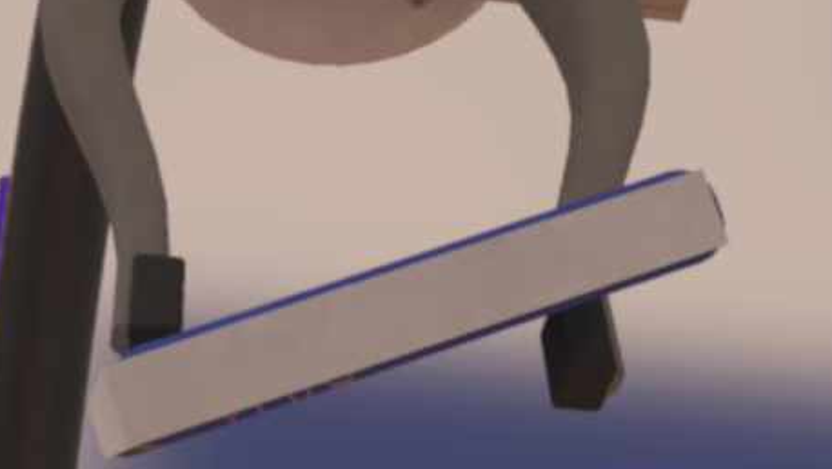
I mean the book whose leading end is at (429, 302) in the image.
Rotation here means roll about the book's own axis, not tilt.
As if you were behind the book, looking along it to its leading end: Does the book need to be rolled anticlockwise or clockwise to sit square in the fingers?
Anticlockwise
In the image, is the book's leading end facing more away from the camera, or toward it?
Toward
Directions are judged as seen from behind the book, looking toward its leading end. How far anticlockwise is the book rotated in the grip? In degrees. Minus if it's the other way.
-23
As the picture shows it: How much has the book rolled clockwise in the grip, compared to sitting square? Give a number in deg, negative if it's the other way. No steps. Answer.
-23
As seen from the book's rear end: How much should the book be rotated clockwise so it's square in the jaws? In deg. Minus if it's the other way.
-23
